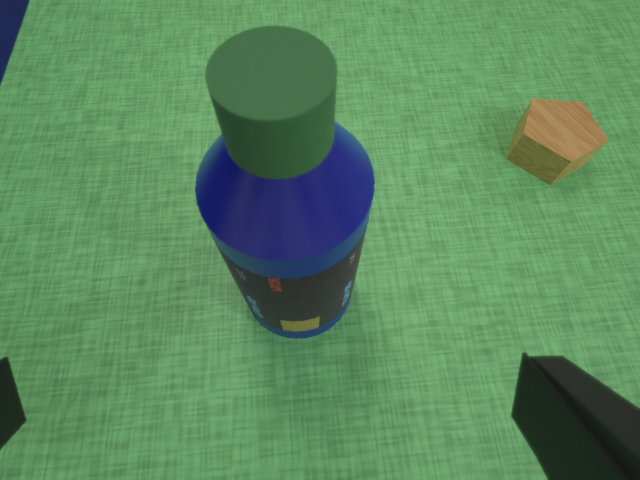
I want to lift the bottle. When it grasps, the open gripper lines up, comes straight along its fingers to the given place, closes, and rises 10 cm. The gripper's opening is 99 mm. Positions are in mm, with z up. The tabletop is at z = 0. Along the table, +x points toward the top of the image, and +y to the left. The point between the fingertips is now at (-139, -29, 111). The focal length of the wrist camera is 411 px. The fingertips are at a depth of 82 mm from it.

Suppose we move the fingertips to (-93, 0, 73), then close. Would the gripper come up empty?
Yes

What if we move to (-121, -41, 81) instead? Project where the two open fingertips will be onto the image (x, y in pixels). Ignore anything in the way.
(151, 335) and (499, 332)

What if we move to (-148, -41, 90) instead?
(116, 437) and (536, 433)

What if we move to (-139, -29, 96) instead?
(60, 396) and (488, 392)
